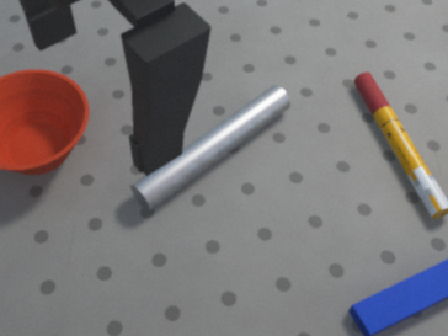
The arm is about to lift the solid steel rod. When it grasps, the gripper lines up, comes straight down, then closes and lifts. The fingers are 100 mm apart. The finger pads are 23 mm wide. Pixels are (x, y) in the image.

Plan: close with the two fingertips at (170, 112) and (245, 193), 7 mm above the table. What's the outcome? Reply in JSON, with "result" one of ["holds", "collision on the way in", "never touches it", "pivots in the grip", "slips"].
{"result": "holds"}
